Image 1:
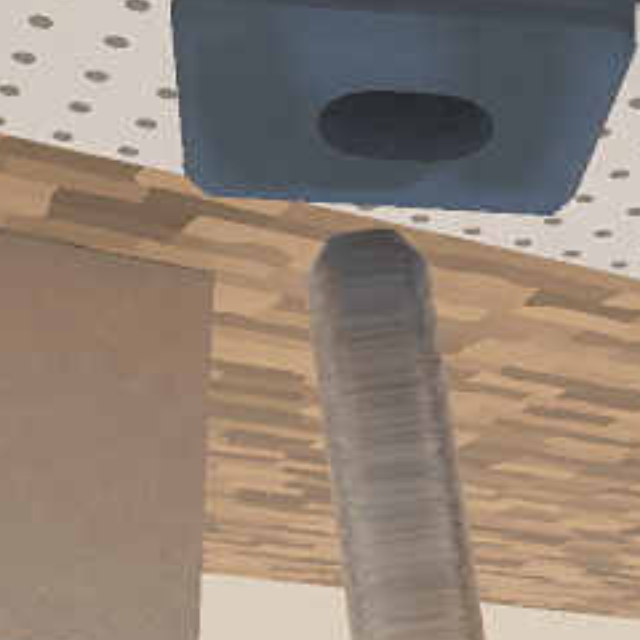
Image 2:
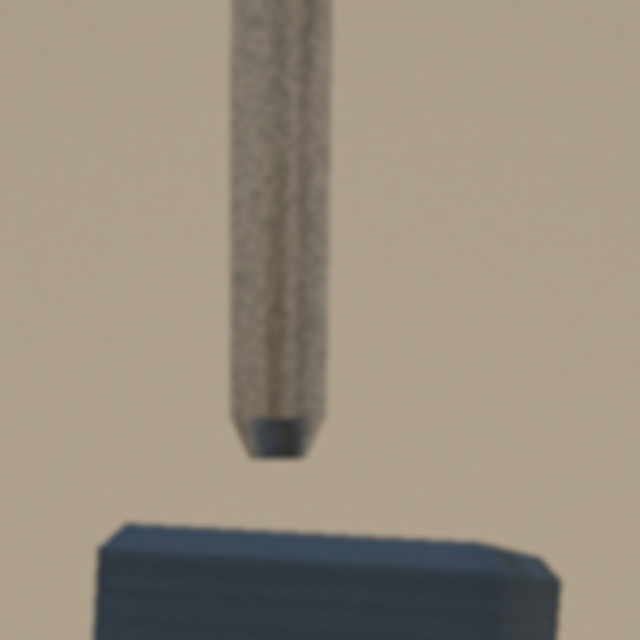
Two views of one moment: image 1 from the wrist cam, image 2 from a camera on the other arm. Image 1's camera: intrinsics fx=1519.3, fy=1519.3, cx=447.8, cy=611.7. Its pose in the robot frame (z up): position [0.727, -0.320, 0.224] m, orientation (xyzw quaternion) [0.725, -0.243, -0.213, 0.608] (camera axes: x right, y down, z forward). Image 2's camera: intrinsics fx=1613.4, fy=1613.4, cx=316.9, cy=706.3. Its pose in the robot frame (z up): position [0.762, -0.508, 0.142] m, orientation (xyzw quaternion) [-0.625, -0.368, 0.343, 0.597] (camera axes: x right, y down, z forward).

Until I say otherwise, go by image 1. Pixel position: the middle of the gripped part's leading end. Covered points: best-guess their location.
x=362, y=240
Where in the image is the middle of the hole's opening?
x=405, y=127
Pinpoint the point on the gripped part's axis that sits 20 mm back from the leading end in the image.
x=387, y=417
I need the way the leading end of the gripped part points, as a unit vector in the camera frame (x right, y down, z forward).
[-0.14, -0.97, 0.19]
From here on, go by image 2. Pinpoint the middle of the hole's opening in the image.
x=369, y=542
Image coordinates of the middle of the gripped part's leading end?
x=278, y=458
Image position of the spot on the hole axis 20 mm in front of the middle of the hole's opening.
x=383, y=322
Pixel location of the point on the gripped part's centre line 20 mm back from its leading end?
x=280, y=240
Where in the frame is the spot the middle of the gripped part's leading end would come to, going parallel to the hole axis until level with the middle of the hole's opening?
x=273, y=538
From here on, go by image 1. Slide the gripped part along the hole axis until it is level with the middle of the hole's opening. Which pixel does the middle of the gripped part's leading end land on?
x=363, y=176
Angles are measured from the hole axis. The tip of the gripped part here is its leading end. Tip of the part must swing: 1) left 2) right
2
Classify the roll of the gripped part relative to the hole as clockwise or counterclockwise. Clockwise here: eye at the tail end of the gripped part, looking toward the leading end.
Counterclockwise
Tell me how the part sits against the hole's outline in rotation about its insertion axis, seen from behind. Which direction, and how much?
Counterclockwise, 7 degrees
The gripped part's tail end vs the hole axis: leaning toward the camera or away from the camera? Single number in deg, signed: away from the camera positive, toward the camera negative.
1
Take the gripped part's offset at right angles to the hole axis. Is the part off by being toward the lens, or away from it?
Away from the lens, 10.0 mm.
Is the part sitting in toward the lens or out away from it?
out
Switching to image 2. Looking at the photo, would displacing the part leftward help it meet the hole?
No
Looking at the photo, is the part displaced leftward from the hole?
Yes
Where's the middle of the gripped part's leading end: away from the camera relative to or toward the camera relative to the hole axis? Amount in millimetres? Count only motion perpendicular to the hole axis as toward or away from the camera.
6.2 mm away
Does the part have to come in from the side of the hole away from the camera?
Yes
